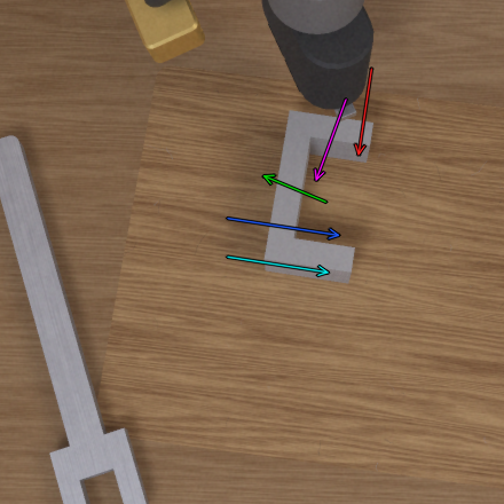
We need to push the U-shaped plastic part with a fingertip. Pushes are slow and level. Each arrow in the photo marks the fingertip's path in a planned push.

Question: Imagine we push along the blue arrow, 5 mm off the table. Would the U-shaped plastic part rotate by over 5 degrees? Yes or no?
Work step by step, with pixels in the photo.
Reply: The push goes from [227, 218] to [338, 235].
In the photo, it goes mostly right.
The center of mass is at [307, 195]. Projected to the push's height, it's at [307, 200].
The push's line passes below the center of mass.
Pushing right, below the center of mass, turns it counterclockwise.
Answer: Yes
